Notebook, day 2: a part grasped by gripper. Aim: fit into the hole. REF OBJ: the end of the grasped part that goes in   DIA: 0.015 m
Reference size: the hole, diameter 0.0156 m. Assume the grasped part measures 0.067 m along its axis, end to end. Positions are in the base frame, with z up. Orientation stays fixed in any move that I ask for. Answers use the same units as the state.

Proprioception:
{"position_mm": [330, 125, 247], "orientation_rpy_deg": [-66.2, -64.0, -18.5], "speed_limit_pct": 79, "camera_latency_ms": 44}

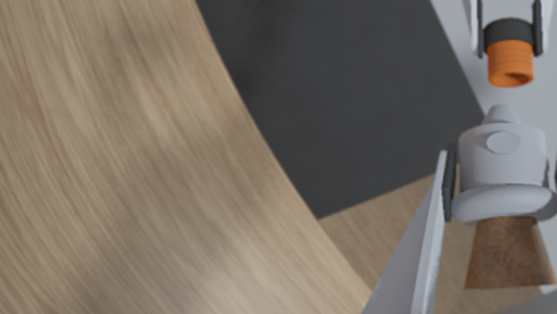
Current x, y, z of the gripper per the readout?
[330, 125, 247]

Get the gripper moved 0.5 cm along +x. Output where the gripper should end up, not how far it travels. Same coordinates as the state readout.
[335, 125, 247]

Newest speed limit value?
79%
